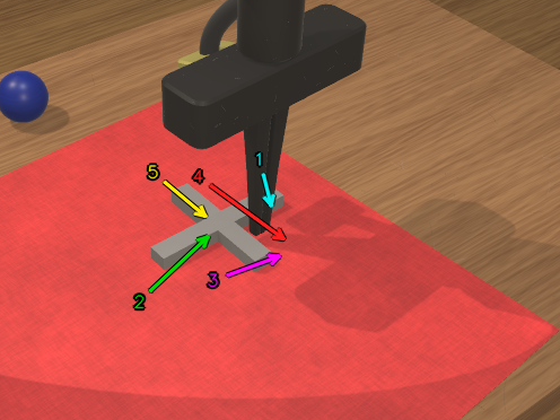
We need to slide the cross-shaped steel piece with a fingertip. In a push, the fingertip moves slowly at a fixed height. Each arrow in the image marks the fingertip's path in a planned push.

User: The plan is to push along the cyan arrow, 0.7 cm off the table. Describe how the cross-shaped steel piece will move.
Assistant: It slides, and turns clockwise by about 15° (seen from above).
